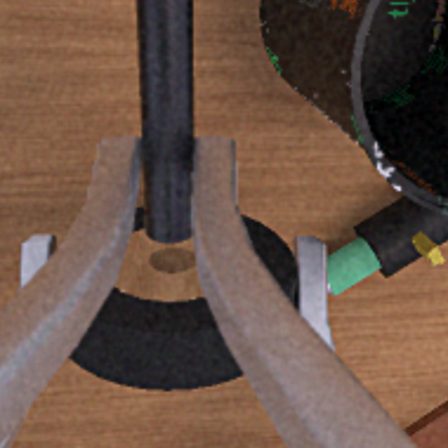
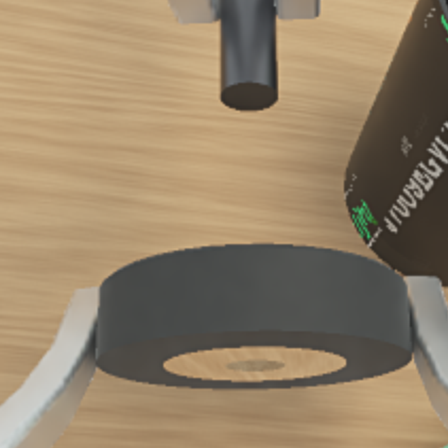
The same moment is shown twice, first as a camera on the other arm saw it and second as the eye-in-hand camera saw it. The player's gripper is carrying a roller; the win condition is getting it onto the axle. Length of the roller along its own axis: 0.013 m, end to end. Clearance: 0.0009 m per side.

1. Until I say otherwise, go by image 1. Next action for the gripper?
Move the roller 26 mm to the near side. Then slide it straight on.
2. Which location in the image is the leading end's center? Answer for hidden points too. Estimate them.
(172, 259)
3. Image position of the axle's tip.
(170, 230)
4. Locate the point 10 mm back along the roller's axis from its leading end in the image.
(173, 298)
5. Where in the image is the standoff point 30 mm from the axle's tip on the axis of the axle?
(174, 366)
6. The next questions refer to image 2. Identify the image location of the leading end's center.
(254, 293)
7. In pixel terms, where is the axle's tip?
(249, 97)
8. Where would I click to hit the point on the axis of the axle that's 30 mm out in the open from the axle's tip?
(252, 292)
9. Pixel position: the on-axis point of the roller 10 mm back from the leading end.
(255, 349)
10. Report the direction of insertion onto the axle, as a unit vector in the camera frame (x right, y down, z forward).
[-0.03, -0.97, 0.25]
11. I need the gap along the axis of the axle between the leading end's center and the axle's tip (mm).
23 mm
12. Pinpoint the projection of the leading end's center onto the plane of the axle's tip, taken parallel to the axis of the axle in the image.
(252, 169)
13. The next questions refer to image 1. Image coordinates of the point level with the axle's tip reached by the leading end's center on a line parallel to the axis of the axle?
(170, 162)
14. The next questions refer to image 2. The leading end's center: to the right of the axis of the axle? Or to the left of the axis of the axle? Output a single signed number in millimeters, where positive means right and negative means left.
0
